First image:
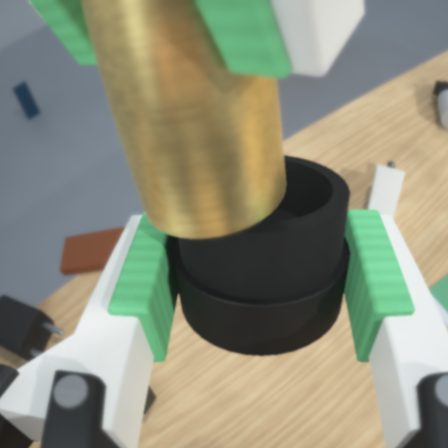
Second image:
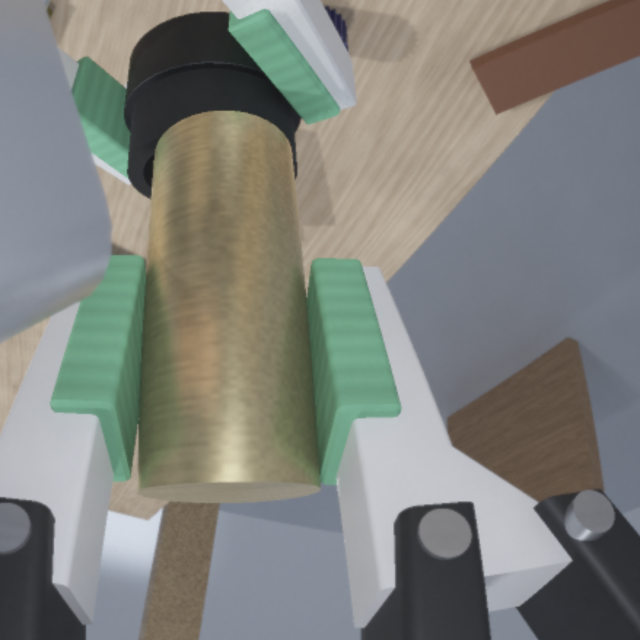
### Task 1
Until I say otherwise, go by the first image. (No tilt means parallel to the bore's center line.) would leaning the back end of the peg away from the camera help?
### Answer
yes
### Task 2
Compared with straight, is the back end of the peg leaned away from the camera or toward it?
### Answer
Toward the camera
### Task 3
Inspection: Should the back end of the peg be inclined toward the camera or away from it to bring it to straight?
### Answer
The back end should be inclined 8° away from the camera.
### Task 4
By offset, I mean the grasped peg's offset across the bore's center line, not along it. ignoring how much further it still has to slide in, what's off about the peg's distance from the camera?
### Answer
it's too close
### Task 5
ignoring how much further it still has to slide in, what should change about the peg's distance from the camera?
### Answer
make it farther
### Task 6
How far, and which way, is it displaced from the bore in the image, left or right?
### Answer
7 mm left
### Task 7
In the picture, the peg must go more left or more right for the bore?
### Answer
More right
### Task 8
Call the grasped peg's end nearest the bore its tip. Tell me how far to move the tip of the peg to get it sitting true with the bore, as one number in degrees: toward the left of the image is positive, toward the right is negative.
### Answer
7°
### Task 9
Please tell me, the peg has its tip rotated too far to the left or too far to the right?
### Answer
Too far to the right.
